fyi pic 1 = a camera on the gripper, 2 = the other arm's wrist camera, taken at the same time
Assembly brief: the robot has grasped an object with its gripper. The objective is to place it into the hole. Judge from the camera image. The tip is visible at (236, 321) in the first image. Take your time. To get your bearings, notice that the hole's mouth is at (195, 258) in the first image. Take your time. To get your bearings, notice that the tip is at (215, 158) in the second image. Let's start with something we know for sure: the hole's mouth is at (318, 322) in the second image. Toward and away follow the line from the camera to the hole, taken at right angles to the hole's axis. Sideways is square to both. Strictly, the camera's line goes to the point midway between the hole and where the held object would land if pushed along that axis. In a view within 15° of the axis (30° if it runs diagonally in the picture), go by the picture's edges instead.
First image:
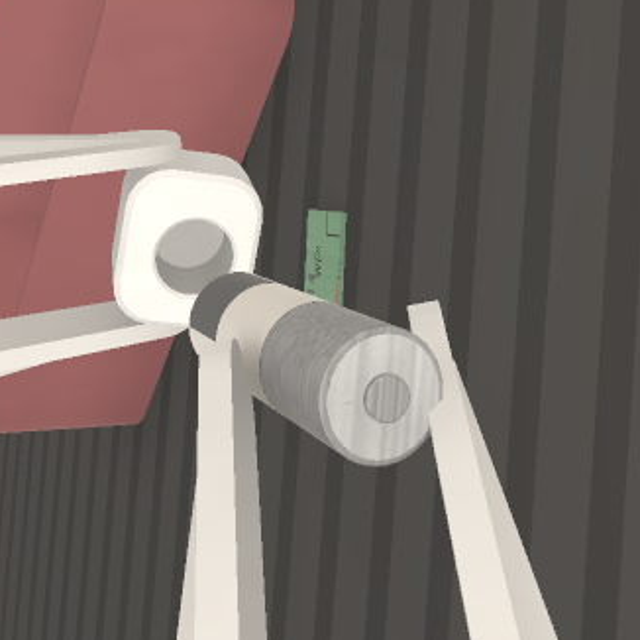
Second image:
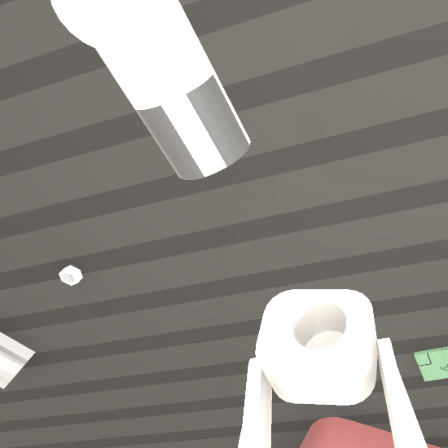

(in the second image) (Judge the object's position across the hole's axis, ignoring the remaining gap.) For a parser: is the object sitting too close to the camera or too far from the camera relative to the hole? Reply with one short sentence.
It is too far from the camera.
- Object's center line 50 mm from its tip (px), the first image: (384, 396)
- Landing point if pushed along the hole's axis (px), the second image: (284, 324)
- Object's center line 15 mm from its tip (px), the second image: (169, 80)

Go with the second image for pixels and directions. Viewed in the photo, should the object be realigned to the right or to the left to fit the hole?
Right
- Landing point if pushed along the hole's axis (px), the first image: (200, 211)

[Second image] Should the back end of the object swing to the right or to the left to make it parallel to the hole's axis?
Right

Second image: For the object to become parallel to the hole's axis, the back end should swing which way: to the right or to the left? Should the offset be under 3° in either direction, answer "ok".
Right

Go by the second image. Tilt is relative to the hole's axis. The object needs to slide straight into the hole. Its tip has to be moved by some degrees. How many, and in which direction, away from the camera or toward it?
13.8 degrees, away from the camera.

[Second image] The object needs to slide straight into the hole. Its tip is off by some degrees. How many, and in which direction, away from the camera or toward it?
13.8 degrees, toward the camera.
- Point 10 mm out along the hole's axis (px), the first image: (199, 275)
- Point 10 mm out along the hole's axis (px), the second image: (312, 302)

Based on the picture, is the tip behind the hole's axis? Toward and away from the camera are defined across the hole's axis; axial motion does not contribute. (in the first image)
No
